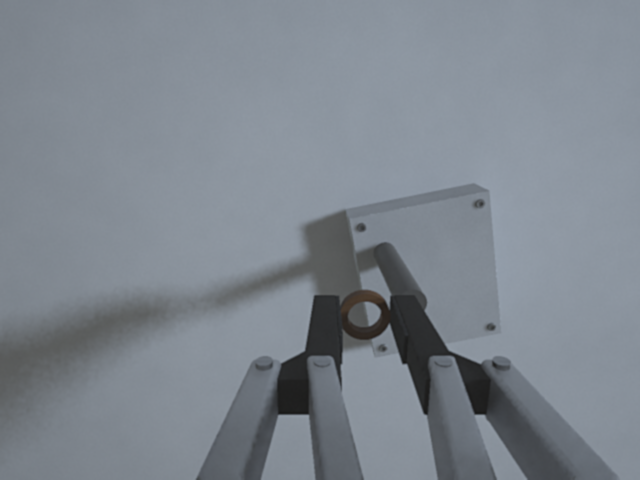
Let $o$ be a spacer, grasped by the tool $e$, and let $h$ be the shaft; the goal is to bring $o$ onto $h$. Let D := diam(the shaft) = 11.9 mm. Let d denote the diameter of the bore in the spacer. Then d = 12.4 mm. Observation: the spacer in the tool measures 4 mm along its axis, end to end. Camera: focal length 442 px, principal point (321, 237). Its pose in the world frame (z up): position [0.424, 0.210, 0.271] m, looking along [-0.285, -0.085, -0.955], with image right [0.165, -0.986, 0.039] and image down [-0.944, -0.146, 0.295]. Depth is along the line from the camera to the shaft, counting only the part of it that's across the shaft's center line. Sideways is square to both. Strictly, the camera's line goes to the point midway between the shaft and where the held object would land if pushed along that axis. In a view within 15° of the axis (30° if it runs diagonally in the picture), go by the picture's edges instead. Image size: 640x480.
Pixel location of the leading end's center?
(363, 312)

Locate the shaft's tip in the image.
(412, 303)

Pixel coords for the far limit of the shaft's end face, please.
(417, 316)

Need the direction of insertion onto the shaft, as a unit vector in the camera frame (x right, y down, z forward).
[-0.04, -0.29, 0.95]

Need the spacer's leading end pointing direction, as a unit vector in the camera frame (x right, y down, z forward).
[0.00, -0.29, 0.96]

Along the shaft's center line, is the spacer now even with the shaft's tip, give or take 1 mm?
No

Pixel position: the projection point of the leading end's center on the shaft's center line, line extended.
(416, 311)

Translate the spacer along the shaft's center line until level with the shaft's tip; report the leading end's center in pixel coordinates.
(361, 304)

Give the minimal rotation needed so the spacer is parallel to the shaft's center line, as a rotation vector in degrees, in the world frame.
[2, 0, 0]

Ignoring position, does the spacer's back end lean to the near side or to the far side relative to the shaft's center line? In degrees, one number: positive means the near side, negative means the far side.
1

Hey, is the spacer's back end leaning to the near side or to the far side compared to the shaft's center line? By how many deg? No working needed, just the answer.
1 degree to the near side

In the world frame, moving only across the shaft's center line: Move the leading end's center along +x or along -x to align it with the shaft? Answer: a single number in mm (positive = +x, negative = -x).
3

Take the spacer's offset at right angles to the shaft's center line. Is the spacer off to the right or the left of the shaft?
It's off to the left.

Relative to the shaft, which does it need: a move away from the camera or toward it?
away

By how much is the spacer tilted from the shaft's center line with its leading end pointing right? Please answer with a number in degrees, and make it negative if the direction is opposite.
2

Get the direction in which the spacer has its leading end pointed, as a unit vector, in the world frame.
[0.00, -0.04, -1.00]
